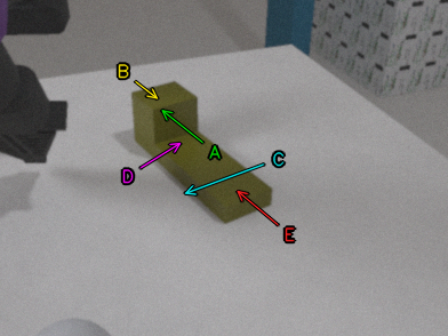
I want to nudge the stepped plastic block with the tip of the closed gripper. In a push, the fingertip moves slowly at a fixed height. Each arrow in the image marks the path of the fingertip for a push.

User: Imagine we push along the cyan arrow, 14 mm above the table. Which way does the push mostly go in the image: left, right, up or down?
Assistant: left

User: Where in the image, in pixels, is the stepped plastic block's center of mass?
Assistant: [185, 143]

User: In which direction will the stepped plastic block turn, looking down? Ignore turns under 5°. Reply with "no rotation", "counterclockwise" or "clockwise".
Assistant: clockwise
